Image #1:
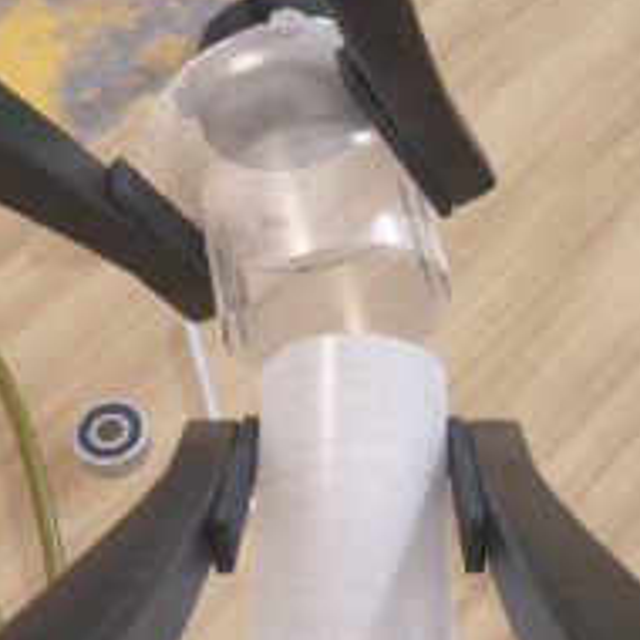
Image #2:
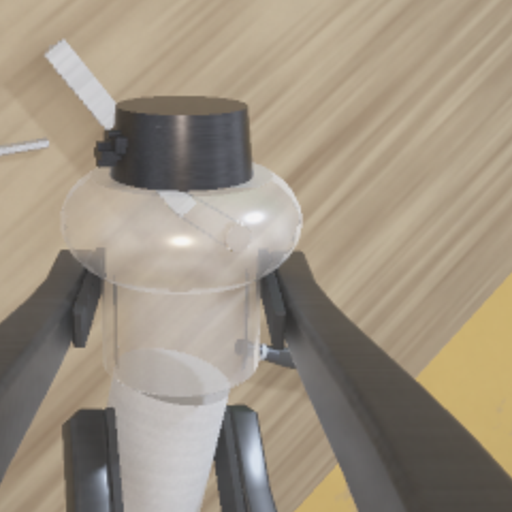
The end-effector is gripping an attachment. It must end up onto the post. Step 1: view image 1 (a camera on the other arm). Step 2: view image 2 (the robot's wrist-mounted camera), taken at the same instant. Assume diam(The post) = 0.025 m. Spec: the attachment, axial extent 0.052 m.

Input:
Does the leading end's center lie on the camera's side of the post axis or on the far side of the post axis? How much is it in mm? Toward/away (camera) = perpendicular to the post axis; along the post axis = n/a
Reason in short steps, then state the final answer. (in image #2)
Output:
Image #2: leading end at (180, 357), post at (172, 375)
Image #1: leading end at (338, 317), post at (353, 379)
Let g be the gap along the axis, d the offset away from image #2's camera, and s the offset to the right in image #2
s ≈ 0.8 mm
In image #2 it looks 3.8 mm out along the axis: 0.91 g + 0.43 d = 3.8
In image #1 it looks 8.4 mm out along the axis: 0.88 g - 0.41 d + 0.24 s = 8.4
Solving: g = 6.8 mm, d = -5.5 mm
So: Camera's side, 5.5 mm
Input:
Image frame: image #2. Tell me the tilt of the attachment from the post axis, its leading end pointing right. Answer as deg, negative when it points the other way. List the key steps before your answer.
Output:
Leading end at (180, 357)
50 mm back along its center line: (181, 116)
If it were straight, that would be at (235, 120)
The difference has a component of 52.7 px left
At about 5.21 px/mm, that's 52.7 / 5.21 = 10.1 mm
Its rear end leans asin(10.1 / 50) = 12° that way, so its leading end points right
So: +12
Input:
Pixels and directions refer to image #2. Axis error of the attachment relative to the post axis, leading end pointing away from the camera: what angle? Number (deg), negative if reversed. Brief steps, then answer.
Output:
If it were straight, the attachment would be seen about 66° from end-on
It's seen about 63° from end-on
Its rear end leans 66 - 63 = 3° towards the camera, so its leading end points away from the camera
So: +3
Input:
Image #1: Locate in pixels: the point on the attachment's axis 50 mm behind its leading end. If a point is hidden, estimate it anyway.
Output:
(277, 60)
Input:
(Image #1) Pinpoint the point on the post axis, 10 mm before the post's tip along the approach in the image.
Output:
(353, 316)
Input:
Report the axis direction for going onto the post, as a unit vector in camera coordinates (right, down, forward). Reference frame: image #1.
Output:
[0.00, 0.85, -0.53]
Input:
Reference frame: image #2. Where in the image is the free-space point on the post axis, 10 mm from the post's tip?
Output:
(182, 332)
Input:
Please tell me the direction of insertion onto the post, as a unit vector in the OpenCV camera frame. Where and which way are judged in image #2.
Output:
[-0.21, 0.96, 0.18]
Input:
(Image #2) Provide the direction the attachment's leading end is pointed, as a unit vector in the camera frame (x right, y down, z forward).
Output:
[-0.01, 0.97, 0.23]
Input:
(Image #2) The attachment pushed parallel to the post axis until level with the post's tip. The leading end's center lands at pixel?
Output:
(173, 387)
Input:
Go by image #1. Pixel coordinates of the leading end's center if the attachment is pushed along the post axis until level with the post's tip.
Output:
(338, 361)
